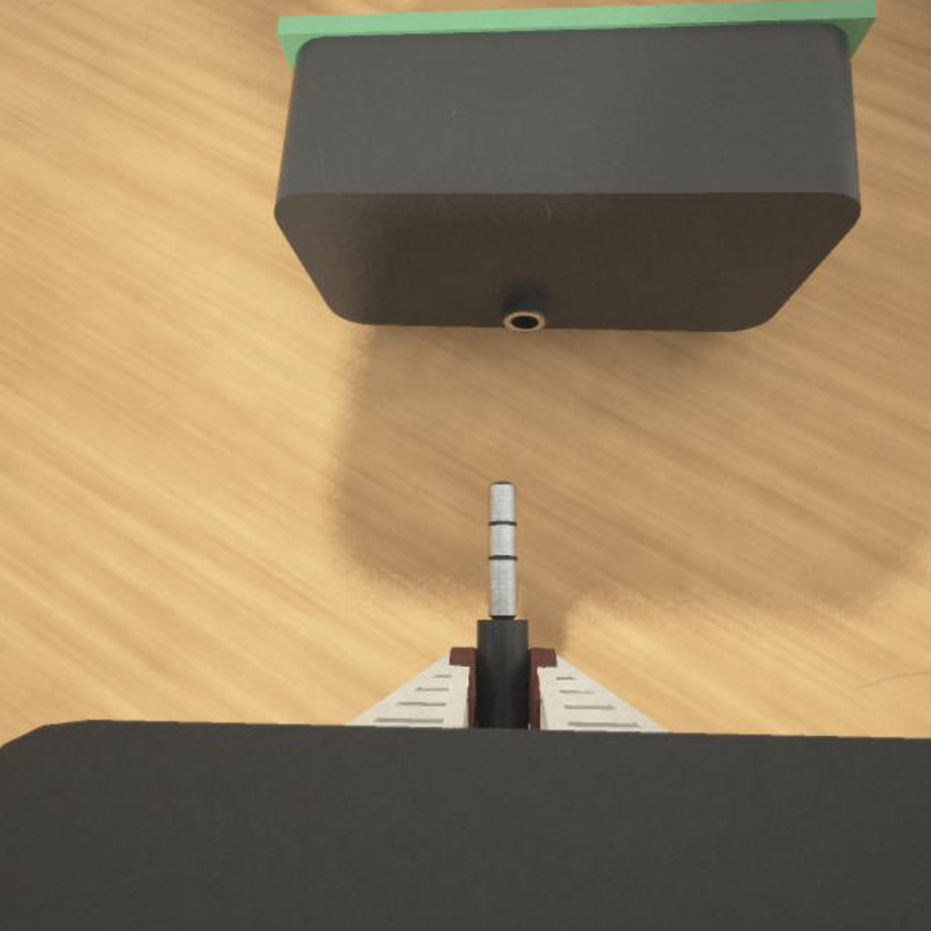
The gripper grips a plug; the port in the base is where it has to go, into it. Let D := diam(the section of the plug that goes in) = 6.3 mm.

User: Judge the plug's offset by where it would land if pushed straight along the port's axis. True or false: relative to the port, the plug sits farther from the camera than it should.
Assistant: False

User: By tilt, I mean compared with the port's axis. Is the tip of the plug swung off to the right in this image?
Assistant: No.

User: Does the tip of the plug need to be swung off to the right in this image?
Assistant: Yes.

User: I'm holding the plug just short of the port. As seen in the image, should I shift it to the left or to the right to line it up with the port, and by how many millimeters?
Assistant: To the right, 3.2 mm
